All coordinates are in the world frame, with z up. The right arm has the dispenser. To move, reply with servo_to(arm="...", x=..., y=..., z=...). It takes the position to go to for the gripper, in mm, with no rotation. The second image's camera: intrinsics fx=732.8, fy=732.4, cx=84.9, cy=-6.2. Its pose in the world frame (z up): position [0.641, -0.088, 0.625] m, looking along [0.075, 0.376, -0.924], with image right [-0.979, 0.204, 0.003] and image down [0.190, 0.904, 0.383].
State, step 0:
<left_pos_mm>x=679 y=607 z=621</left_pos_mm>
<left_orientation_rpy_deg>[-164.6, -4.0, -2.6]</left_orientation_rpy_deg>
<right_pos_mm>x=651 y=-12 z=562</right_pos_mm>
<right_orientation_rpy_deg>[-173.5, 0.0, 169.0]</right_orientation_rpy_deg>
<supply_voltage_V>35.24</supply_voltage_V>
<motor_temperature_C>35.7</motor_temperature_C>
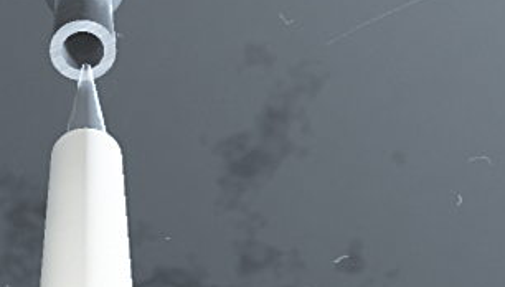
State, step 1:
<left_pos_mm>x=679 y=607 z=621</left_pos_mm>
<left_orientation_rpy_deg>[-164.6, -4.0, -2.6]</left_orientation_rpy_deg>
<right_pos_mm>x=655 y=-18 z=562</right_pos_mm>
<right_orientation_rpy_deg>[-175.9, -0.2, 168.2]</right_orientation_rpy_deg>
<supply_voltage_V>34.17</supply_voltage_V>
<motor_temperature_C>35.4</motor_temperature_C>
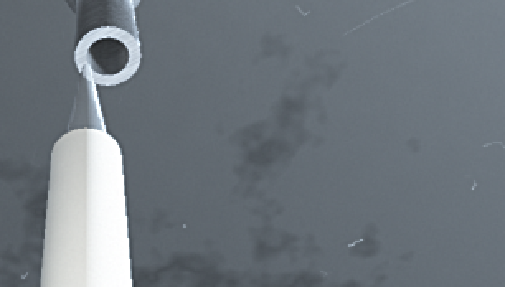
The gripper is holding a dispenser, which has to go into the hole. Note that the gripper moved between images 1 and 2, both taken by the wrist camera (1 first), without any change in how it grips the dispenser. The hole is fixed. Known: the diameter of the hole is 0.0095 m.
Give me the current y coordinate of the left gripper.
607 mm
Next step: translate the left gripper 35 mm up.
servo_to(arm="left", x=679, y=607, z=656)
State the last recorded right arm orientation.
[-175.9, -0.2, 168.2]
